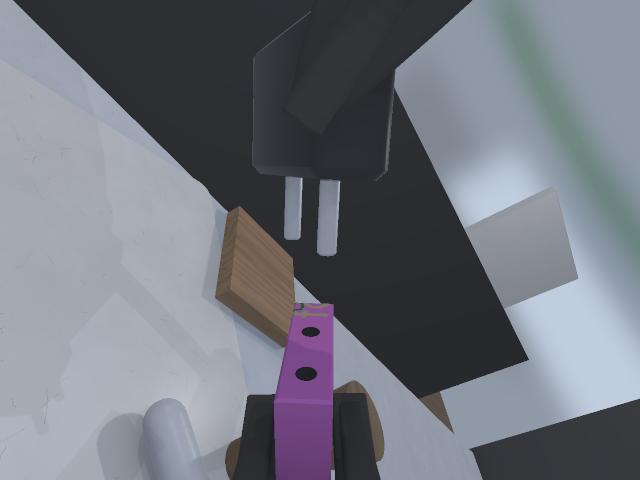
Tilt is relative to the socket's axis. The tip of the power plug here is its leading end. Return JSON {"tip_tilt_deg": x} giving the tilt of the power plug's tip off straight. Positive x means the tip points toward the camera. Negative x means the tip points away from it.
{"tip_tilt_deg": 7}
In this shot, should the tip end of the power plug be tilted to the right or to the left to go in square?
It should be tilted to the right.
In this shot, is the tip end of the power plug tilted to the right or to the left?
It's tilted to the left.
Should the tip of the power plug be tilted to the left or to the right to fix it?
The tip should be tilted to the right.
